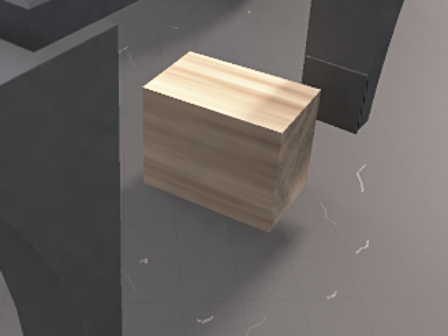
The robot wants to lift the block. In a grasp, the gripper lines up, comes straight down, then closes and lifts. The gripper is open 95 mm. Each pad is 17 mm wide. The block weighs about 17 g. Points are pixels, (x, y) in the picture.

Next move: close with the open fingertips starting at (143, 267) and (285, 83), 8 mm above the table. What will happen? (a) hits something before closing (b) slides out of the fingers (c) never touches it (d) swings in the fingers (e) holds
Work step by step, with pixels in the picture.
Way in: clear.
The fingers overlap it by 23 mm from their tips.
Width at the pads: 24 mm
Once gripped, the pads press on it head-on.
Weight: about 17 g
Center of mass: (227, 138), 0 mm horizontally from the middle of where it's gripped
The pads can hold that.
Answer: e
